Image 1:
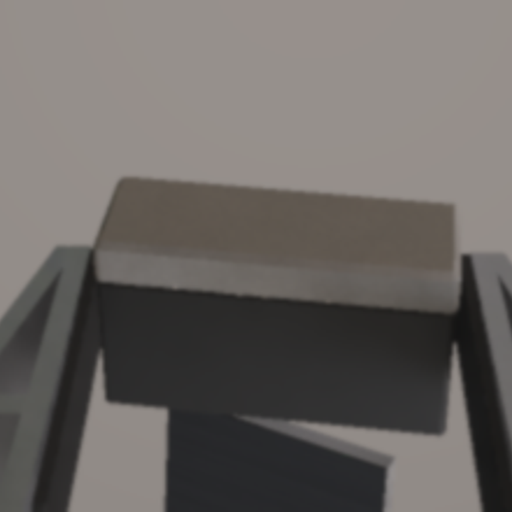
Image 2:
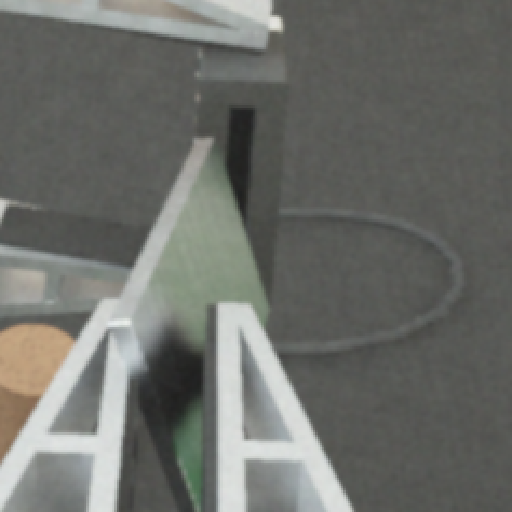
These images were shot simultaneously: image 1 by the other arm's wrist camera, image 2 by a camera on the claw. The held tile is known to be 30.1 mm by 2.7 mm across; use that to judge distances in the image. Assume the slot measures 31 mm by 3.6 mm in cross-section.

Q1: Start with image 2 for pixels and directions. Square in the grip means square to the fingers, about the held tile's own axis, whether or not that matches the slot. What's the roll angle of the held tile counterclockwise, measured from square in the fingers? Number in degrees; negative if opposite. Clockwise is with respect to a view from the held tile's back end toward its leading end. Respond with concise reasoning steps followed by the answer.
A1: Across its leading end, its midline runs from (225, 227) to (243, 225)
Square in the fingers, that would run from (225, 224) to (243, 227)
So it's rolled about 19° counterclockwise
So: +19
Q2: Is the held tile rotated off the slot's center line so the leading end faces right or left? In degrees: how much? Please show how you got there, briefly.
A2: Leading end at (234, 226)
30 mm back along its center line: (184, 357)
If it were straight, that would be at (238, 361)
The difference has a component of 53.9 px left
At about 8.04 px/mm, that's 53.9 / 8.04 = 6.7 mm
Its back end leans asin(6.7 / 30) = 13° that way, so its leading end points right
So: Right, 13°
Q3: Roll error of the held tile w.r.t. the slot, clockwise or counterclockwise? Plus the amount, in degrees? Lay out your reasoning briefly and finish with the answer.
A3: Across its leading end, its midline runs from (225, 227) to (243, 225)
Matched to the slot, that would run from (225, 224) to (243, 227)
So it's rolled about 19° counterclockwise
So: Counterclockwise, 19°
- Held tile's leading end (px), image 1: (278, 424)
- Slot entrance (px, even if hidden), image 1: (279, 377)
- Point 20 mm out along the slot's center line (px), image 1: (278, 491)
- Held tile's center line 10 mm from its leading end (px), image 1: (274, 494)
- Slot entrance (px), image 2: (236, 198)
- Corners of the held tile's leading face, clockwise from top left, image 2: (197, 138), (215, 136), (269, 309), (252, 310)
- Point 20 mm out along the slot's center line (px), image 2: (239, 277)
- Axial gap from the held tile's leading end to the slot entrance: 7.5 mm
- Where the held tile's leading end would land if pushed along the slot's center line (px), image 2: (233, 198)
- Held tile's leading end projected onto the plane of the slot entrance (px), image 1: (279, 380)
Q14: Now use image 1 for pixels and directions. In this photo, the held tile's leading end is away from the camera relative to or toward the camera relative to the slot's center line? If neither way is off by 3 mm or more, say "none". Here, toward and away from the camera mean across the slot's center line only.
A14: none
